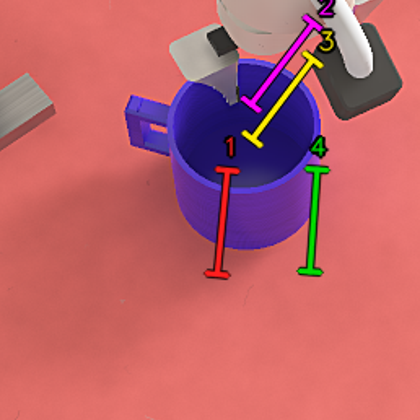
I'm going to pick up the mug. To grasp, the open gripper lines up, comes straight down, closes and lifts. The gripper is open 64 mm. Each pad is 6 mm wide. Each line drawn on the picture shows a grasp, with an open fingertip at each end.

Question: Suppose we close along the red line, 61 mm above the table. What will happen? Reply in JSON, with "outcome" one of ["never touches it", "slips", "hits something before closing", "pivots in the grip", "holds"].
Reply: {"outcome": "holds"}
